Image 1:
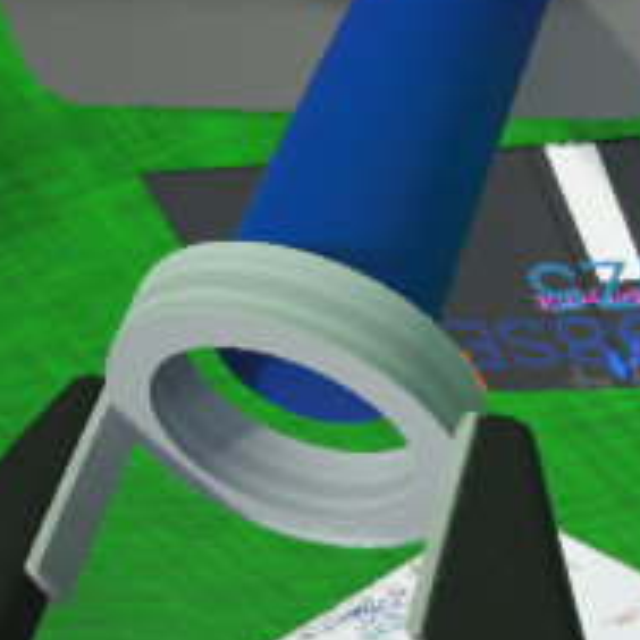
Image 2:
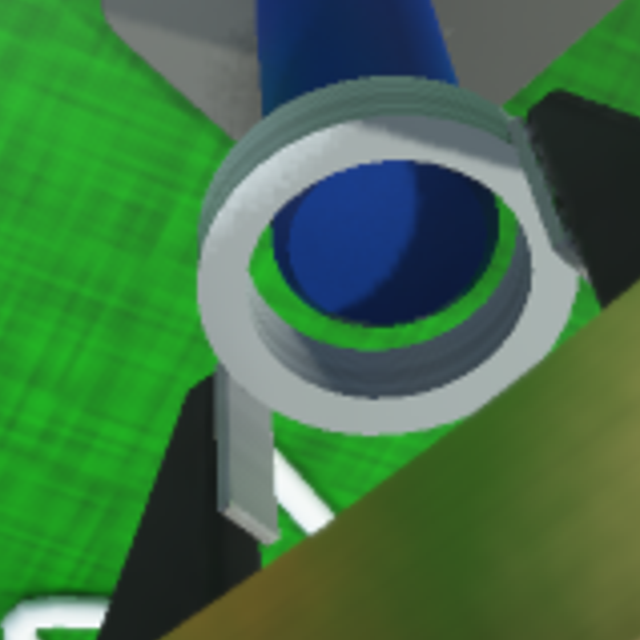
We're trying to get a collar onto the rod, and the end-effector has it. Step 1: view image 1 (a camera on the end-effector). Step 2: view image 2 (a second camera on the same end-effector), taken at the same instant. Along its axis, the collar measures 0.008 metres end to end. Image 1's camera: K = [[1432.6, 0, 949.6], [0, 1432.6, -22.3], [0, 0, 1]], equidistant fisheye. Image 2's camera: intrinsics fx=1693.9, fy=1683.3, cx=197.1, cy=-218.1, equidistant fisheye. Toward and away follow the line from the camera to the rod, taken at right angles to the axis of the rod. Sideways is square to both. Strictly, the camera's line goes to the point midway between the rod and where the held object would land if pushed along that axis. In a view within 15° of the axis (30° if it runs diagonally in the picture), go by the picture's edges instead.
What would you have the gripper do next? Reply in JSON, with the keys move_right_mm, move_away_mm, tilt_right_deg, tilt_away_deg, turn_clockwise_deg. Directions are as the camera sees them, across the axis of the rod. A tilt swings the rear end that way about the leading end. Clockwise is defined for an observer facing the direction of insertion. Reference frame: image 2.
{"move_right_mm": 0.5, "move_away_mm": 0.7, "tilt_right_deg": 0, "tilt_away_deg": 0, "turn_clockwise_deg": 0}
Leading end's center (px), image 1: (308, 369)
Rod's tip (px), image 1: (305, 361)
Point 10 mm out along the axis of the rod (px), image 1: (272, 449)
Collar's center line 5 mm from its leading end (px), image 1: (292, 412)
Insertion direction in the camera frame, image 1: [0.00, -0.59, 0.81]
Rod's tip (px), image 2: (388, 242)
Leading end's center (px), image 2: (381, 238)
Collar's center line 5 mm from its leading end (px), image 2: (386, 266)
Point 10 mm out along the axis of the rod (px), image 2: (399, 299)
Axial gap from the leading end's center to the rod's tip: 0.2 mm
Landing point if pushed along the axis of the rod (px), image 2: (381, 237)
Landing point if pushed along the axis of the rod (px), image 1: (308, 368)
